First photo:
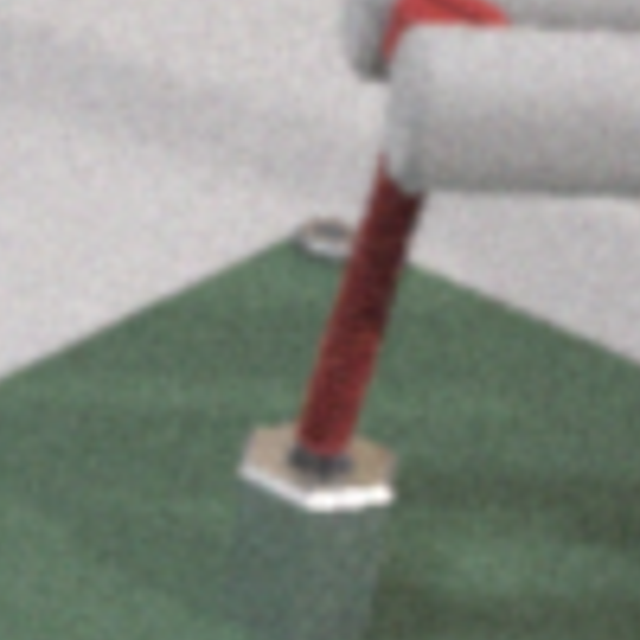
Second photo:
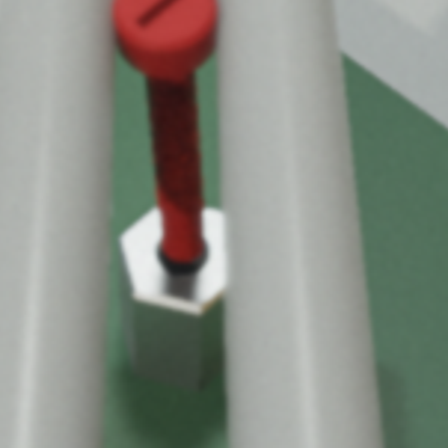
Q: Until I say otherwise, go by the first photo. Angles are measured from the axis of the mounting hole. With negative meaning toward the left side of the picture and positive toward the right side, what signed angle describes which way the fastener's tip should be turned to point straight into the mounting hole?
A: +7°
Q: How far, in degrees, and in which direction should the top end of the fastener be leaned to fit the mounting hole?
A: 7° to the left
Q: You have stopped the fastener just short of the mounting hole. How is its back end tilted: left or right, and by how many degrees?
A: Right, 7°
